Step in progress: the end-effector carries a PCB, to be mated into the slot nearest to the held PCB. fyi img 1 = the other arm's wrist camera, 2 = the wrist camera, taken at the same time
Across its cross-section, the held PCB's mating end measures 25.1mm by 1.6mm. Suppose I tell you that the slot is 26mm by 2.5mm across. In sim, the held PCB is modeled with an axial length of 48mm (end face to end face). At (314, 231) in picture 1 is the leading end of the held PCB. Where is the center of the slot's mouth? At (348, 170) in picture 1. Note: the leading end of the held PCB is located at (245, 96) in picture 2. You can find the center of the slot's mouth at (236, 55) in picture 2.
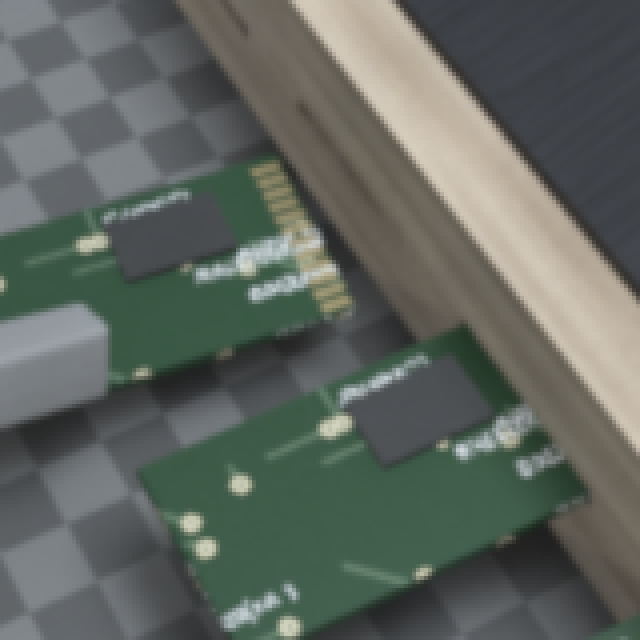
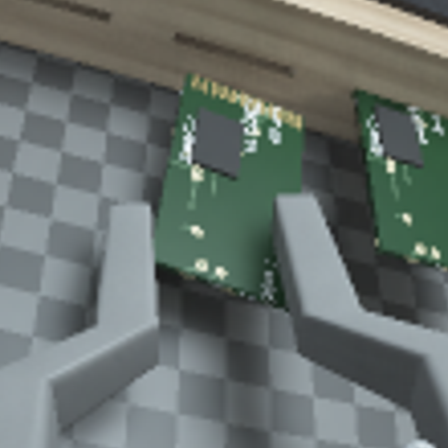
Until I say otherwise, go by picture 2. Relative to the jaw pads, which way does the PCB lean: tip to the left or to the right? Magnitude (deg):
11 deg right
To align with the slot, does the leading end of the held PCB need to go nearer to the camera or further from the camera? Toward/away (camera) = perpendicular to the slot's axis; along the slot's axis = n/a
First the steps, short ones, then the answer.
Picture 2: tip at (245, 96), slot at (236, 55)
Picture 1: tip at (314, 231), slot at (348, 170)
Let g be the gap along the axis, d the offset away from picture 2's camera, and s the offset to the right in picture 2
s ≈ 1.5 mm
In picture 2 it looks 8.2 mm out along the axis: 0.63 g + 0.78 d - 0.01 s = 8.2
In picture 1 it looks 6.6 mm out along the axis: 0.93 g + 0.18 d - 0.31 s = 6.6
Solving: g = 6.6 mm, d = 5.2 mm
Answer: Nearer
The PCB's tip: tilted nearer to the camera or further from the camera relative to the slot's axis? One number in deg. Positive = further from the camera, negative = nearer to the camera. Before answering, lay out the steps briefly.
Tip at (245, 96)
30 mm back along its center line: (231, 207)
If it were straight, that would be at (248, 212)
The difference has a component of 4.4 px nearer to the camera
At about 3.83 px/mm, that's 4.4 / 3.83 = 1.1 mm
Its back end leans asin(1.1 / 30) = 2° that way, so its tip points further from the camera
Answer: 2
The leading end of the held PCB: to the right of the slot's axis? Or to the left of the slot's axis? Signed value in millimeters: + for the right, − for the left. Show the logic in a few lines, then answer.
Tip at (245, 96), slot at (236, 55)
Gap along the axis ≈ 6.5 mm
Pushed straight in, it lands at (244, 75)
Its miss has a component of 7.3 px to the right
Scale that way ≈ 4.97 px/mm
Offset = 7.3 / 4.97 = 1.5 mm
Answer: 1.5
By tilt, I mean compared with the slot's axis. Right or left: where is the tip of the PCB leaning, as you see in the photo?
right
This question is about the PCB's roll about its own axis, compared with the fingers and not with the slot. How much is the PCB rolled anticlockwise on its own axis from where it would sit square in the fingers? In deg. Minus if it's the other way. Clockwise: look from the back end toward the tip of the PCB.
-21
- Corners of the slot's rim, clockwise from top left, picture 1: (297, 94), (403, 238), (402, 251), (296, 107)
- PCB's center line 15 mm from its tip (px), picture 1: (199, 266)
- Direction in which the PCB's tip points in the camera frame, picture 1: [0.92, -0.24, 0.29]
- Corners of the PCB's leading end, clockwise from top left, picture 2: (187, 71), (304, 116), (300, 121), (184, 77)
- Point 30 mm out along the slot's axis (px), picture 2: (239, 164)
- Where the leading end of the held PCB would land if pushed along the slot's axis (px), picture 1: (360, 212)
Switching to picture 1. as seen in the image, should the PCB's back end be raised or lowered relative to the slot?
it should be lowered.
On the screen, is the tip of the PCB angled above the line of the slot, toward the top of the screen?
No
